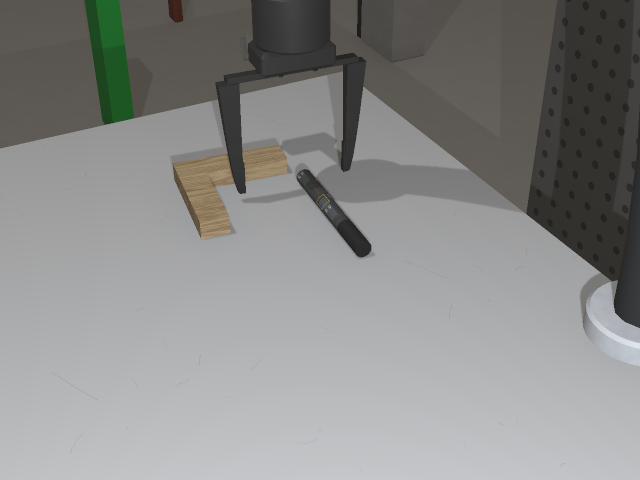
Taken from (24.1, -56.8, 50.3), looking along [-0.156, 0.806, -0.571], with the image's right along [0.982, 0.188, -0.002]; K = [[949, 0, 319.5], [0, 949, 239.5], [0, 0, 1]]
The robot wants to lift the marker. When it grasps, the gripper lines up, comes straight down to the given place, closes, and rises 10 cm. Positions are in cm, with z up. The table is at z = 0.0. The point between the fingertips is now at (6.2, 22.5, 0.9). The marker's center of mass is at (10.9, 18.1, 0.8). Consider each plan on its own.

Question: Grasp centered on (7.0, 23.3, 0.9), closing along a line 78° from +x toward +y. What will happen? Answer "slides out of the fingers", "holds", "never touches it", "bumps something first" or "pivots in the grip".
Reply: slides out of the fingers

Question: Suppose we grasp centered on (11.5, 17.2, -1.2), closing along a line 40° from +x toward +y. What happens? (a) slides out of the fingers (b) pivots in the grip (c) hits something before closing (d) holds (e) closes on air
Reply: c

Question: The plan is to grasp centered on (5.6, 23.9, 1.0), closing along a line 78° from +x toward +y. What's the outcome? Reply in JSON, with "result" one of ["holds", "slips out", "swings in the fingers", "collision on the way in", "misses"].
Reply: {"result": "misses"}

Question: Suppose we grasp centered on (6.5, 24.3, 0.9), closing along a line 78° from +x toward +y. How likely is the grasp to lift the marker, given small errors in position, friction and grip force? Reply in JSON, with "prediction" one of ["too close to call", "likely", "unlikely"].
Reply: {"prediction": "unlikely"}

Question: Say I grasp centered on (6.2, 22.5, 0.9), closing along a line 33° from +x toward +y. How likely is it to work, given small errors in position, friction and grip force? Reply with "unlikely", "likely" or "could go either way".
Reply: could go either way

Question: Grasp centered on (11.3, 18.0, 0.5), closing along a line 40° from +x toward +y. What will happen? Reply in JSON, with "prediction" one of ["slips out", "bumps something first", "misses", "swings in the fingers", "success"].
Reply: {"prediction": "success"}
